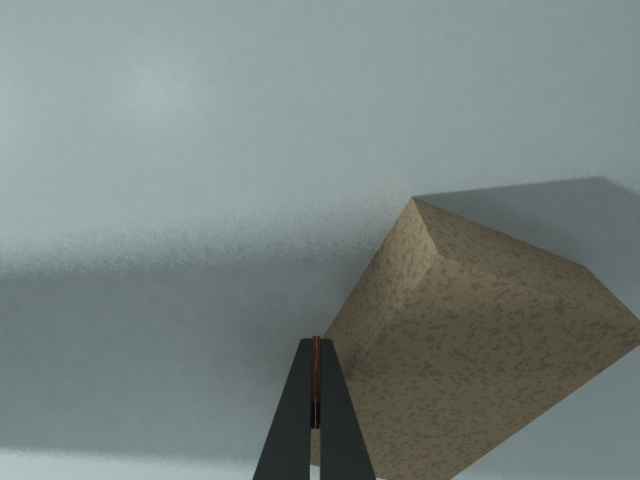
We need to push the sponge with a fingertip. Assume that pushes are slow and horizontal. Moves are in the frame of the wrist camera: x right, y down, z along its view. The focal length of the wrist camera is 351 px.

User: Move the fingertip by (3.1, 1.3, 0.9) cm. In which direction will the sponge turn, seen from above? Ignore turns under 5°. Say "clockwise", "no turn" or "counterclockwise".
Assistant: no turn

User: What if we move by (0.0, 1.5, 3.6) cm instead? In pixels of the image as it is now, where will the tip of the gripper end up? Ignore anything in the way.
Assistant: (316, 358)
